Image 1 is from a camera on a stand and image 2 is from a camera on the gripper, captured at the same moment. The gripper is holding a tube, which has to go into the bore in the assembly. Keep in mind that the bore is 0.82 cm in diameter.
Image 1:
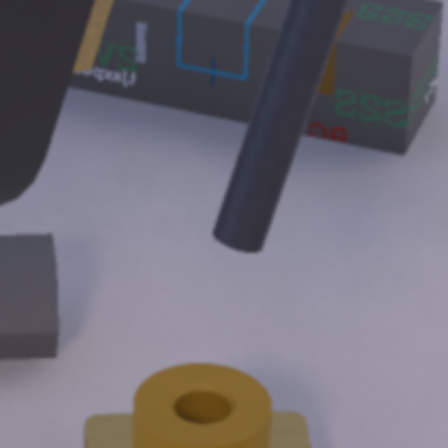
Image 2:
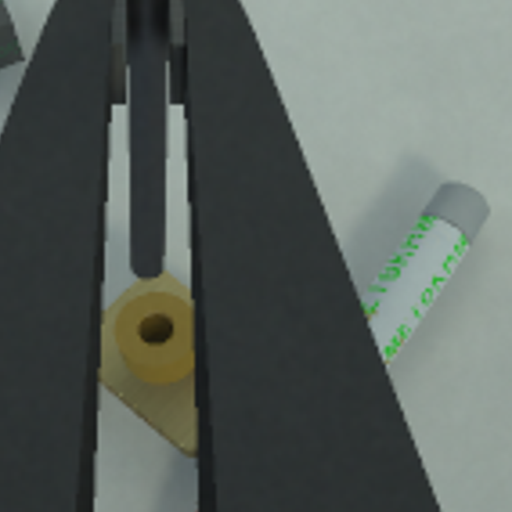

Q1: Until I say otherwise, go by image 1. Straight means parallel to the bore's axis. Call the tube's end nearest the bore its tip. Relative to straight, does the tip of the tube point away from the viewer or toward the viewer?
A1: toward
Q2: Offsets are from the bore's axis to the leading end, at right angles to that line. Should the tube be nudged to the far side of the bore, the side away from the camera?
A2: No
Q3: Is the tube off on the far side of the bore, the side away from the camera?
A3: Yes
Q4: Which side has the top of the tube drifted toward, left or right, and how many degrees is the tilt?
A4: Right, 14.9°
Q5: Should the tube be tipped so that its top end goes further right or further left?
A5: left
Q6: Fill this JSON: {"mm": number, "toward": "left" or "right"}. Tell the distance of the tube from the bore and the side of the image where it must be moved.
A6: {"mm": 3.9, "toward": "left"}
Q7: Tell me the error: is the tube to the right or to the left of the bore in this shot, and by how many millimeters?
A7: To the right, 3.9 millimeters
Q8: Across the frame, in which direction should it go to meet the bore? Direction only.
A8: left
